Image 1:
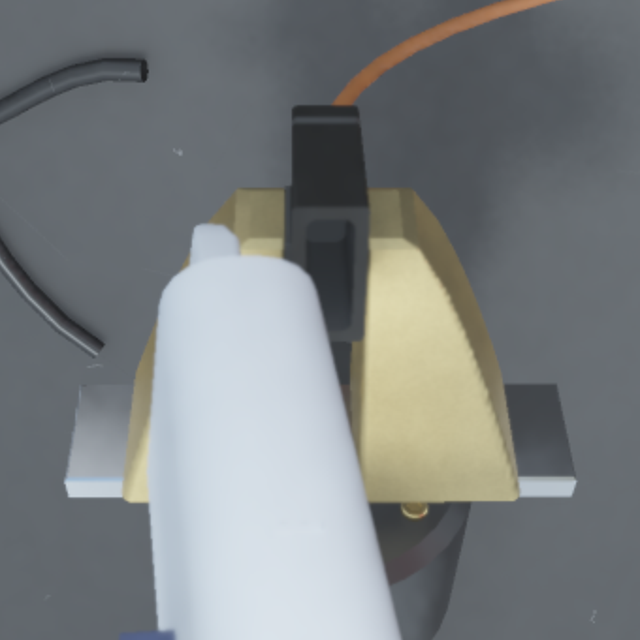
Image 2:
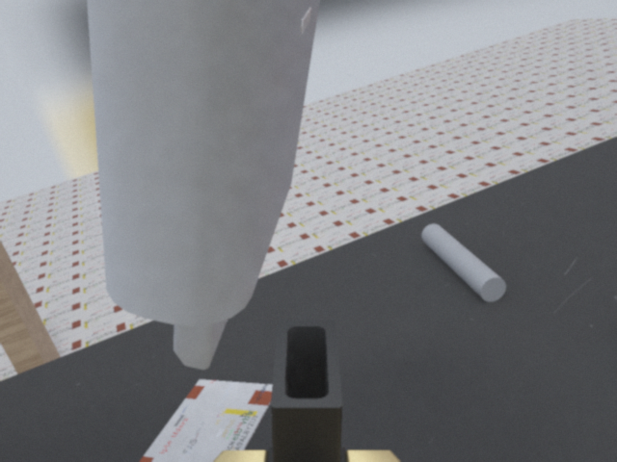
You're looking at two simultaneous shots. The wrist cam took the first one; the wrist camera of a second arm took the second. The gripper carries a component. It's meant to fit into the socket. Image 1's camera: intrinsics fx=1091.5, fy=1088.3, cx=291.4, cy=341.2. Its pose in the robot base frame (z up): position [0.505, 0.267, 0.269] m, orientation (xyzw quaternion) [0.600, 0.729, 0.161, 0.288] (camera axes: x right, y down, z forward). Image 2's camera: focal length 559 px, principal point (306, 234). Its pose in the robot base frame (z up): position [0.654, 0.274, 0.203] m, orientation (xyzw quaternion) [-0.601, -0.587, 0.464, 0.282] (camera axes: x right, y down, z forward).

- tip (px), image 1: (206, 261)
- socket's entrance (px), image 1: (329, 277)
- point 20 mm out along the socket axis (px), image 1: (334, 371)
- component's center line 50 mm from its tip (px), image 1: (256, 598)
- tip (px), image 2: (206, 339)
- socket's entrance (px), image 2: (306, 359)
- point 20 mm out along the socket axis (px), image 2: (306, 242)
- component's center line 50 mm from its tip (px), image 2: (228, 13)
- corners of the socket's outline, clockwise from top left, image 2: (287, 326), (325, 326), (329, 398), (283, 398)
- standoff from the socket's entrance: 1.2 mm
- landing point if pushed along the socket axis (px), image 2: (206, 345)
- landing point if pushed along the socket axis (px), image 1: (207, 256)
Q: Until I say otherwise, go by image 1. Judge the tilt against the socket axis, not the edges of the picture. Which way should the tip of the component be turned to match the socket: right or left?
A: Right
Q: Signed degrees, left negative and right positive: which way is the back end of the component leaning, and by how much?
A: +9.0°
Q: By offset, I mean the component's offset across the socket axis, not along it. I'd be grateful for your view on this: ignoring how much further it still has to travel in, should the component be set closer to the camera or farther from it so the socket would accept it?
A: farther
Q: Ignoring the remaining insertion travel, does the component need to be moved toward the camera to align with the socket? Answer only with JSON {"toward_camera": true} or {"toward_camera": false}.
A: {"toward_camera": false}
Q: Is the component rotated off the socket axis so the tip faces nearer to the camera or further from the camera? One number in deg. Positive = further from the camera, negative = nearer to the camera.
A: -8.6
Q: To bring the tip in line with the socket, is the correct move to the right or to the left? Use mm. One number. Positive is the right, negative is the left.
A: 16.1
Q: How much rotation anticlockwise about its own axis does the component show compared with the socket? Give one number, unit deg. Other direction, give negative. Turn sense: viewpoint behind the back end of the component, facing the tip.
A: -7.5
